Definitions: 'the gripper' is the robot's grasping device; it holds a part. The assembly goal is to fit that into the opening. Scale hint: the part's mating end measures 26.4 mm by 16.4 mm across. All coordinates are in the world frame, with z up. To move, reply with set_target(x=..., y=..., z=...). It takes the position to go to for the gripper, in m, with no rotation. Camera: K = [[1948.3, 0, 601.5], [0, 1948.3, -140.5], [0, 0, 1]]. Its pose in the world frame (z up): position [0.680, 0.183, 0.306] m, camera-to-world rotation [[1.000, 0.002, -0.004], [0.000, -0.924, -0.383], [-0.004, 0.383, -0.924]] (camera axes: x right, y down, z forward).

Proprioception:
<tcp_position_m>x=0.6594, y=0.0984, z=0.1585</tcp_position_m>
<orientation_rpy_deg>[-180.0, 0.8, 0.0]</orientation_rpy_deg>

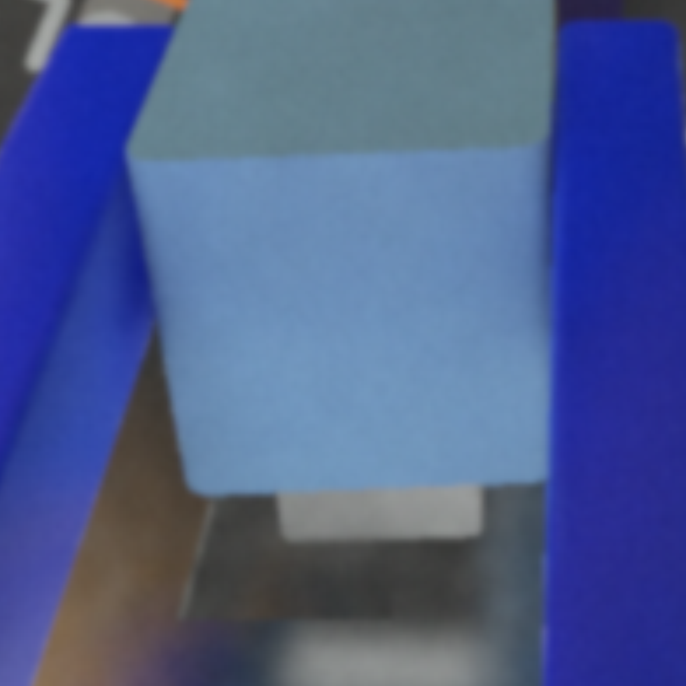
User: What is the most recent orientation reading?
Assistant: [-180.0, 0.8, 0.0]
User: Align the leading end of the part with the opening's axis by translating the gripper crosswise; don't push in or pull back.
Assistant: set_target(x=0.6515, y=0.0984, z=0.1607)
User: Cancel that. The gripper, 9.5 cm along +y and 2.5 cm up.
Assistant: set_target(x=0.6594, y=0.1934, z=0.1835)
